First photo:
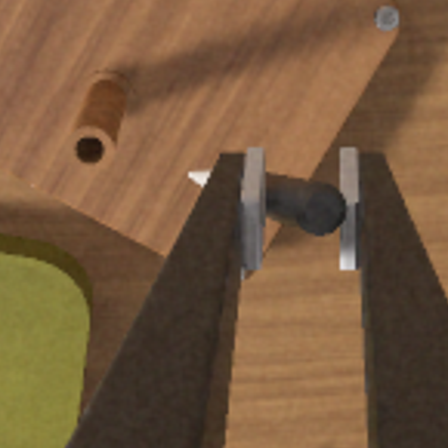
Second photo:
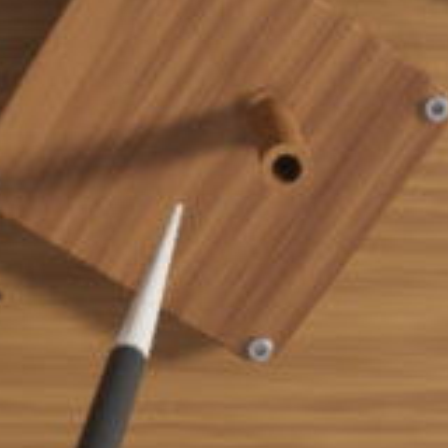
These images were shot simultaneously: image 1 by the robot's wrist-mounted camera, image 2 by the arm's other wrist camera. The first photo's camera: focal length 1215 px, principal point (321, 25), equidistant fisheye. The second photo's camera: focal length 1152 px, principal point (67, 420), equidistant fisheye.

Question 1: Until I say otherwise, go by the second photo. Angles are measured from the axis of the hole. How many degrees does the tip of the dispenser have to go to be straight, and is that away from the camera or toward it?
13°, away from the camera
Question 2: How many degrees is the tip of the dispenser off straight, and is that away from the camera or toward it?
13°, toward the camera
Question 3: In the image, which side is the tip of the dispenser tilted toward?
Right
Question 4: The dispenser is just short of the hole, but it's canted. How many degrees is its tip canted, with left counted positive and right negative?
-11°
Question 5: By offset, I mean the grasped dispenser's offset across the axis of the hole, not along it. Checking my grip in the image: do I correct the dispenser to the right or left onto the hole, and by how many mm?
Right, 22 mm
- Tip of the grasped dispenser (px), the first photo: (190, 174)
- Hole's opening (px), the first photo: (89, 150)
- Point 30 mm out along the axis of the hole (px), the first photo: (76, 193)
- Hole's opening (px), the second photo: (286, 168)
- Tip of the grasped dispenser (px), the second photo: (178, 206)
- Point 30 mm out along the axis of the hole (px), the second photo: (299, 212)
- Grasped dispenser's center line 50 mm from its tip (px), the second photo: (121, 376)
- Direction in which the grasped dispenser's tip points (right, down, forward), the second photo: [0.25, -0.66, 0.71]
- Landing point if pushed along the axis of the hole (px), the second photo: (179, 171)
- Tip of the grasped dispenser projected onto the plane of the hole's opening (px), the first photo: (191, 140)
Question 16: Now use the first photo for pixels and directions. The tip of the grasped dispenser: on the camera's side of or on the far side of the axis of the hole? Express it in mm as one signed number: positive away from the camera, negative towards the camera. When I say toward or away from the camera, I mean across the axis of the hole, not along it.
-6
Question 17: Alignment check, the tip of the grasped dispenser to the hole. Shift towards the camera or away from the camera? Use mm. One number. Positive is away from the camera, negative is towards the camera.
6
